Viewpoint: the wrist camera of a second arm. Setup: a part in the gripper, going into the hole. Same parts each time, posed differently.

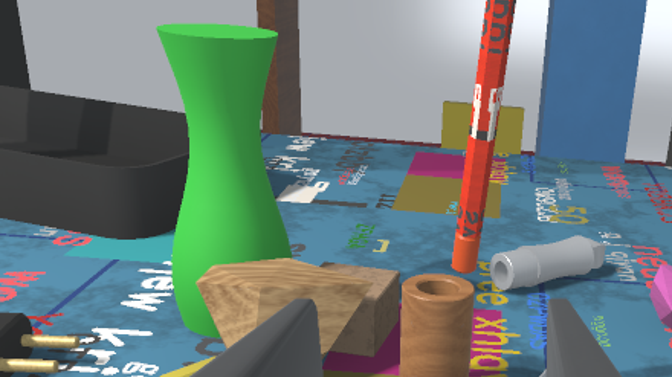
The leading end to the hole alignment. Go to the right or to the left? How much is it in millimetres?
Left, 8 mm
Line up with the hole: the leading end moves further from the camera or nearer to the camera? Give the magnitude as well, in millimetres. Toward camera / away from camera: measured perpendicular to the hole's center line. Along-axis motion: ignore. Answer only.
Further, 14 mm
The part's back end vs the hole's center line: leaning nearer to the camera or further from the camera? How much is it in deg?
Nearer, 8°

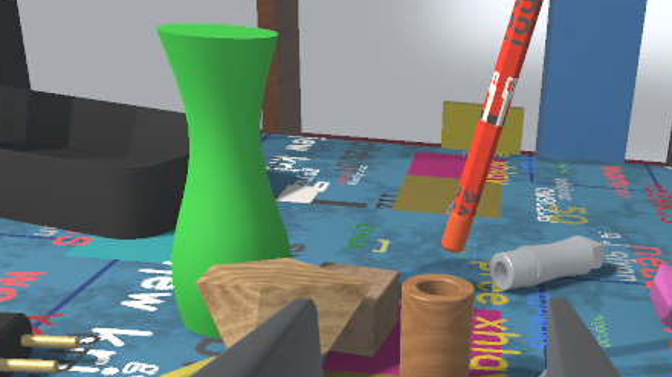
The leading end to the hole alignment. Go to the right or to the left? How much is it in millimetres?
Left, 4 mm
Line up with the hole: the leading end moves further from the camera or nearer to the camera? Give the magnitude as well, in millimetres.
Nearer, 4 mm

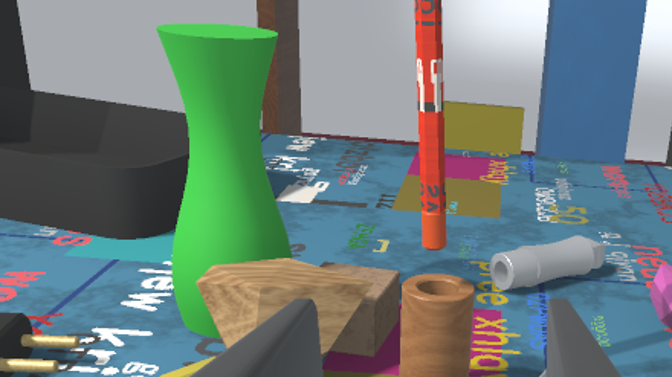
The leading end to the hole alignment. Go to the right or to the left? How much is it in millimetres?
Right, 2 mm
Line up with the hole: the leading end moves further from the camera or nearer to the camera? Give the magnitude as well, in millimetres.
Further, 1 mm
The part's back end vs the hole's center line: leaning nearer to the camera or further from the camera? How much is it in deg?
Further, 1°

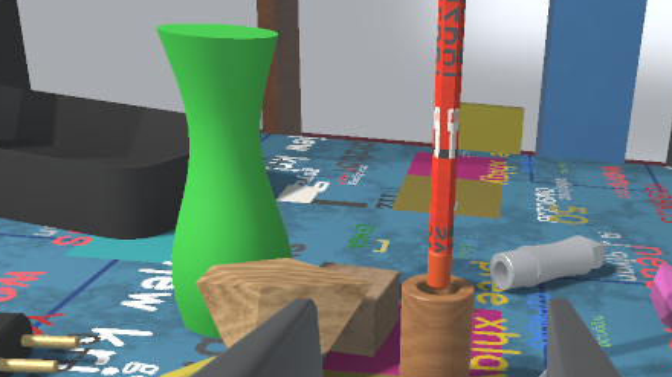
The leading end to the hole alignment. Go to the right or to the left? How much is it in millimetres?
0 mm
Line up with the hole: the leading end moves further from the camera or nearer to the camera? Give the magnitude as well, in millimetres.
0 mm
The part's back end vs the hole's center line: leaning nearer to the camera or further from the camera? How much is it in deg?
0°

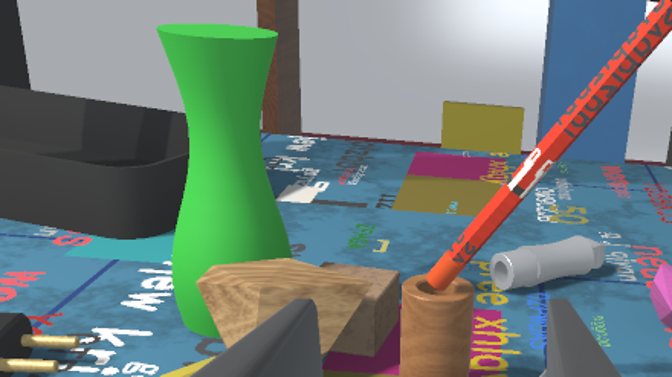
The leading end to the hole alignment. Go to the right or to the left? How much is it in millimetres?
Right, 1 mm
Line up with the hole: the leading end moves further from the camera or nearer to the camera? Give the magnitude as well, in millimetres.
Further, 3 mm
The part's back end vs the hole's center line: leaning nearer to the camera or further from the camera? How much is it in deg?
Nearer, 13°

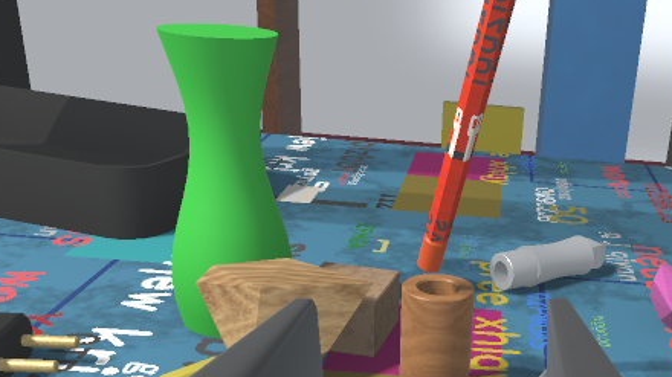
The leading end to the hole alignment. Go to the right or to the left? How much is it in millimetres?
Right, 4 mm
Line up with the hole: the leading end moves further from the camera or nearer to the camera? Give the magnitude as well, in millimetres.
Further, 3 mm
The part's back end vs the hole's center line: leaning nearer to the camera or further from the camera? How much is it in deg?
Nearer, 19°

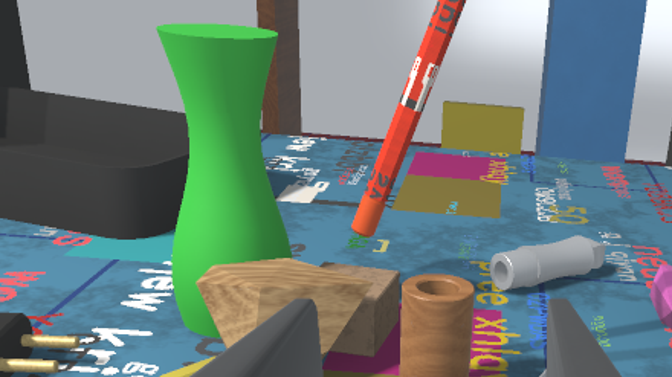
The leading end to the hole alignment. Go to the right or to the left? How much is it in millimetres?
Right, 27 mm
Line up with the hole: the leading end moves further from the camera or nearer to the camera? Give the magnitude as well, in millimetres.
Nearer, 7 mm
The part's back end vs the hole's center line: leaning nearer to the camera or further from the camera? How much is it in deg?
Further, 4°

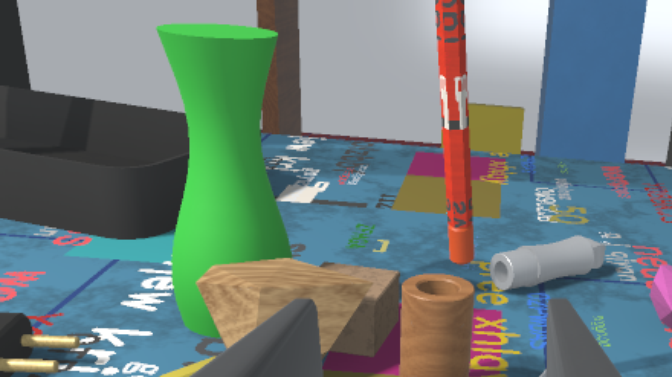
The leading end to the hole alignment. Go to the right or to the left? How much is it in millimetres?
Left, 8 mm
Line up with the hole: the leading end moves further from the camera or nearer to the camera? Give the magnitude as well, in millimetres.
Further, 9 mm
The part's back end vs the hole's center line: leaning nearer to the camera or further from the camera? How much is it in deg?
Nearer, 7°
